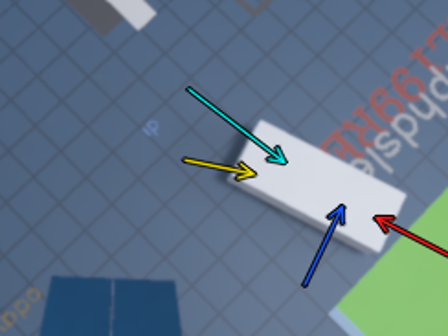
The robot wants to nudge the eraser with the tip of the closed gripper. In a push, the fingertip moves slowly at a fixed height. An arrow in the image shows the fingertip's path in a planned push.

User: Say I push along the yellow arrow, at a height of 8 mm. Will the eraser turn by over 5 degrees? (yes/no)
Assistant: no

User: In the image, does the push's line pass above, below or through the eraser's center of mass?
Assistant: Through it

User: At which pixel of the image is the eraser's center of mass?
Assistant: (314, 187)
